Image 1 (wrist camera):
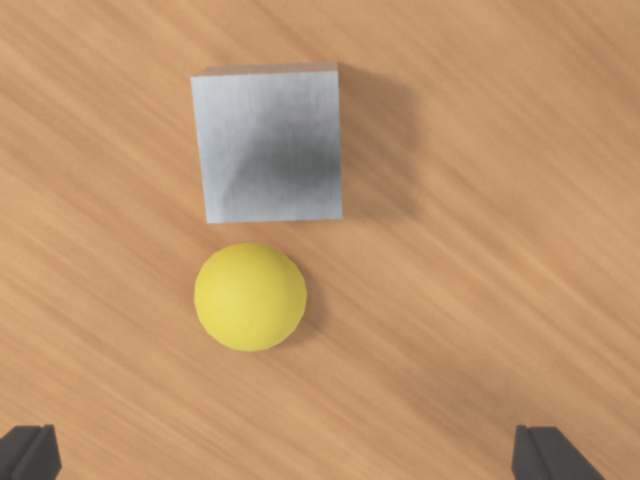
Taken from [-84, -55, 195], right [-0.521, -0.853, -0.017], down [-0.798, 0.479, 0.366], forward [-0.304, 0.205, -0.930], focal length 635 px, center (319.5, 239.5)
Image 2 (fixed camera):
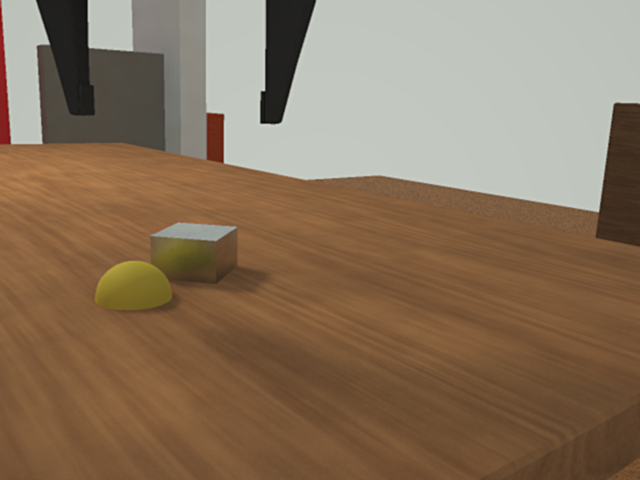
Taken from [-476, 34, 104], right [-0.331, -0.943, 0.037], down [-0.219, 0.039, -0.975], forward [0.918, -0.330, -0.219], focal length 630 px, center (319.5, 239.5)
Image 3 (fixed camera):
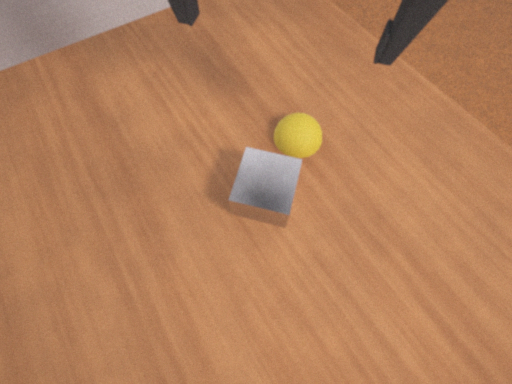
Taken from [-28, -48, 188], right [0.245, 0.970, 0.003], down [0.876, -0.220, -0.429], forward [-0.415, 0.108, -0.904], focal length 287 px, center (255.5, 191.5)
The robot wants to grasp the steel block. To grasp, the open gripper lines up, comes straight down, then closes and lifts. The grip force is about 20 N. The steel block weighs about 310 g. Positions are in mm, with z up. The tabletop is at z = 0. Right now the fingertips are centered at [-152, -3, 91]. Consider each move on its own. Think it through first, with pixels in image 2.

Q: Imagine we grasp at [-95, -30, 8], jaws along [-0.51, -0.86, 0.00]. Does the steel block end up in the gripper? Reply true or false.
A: Open fingertips: [141, 245] and [280, 257]
Their height above the table: 8 mm
Way in: clear.
The fingers overlap it by 16 mm from their tips.
Width at the pads: 38 mm
Once gripped, the pads press on it head-on.
Weight: about 310 g
Center of mass: [196, 251], 19 mm horizontally from the middle of where it's gripped
The pads can hold that.
Answer: true

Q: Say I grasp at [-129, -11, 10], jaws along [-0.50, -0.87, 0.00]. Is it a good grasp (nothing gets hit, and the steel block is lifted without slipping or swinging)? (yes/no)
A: Open fingertips: [110, 257] and [265, 271]
Their height above the table: 10 mm
Way in: clear.
The fingers overlap it by 15 mm from their tips.
Width at the pads: 38 mm
Once gripped, the pads press on it head-on.
Weight: about 310 g
Center of mass: [196, 251], 19 mm horizontally from the middle of where it's gripped
The pads can hold that.
Answer: yes

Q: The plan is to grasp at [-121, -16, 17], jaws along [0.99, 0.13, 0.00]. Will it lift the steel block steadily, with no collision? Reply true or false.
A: Open fingertips: [172, 232] and [217, 268]
Their height above the table: 17 mm
Way in: clear.
The fingers overlap it by 8 mm from their tips.
Width at the pads: 52 mm
Once gripped, the pads press on it about 15° from head-on.
Weight: about 310 g
Center of mass: [196, 251], 5 mm horizontally from the middle of where it's gripped
The pads can hold that.
Answer: true
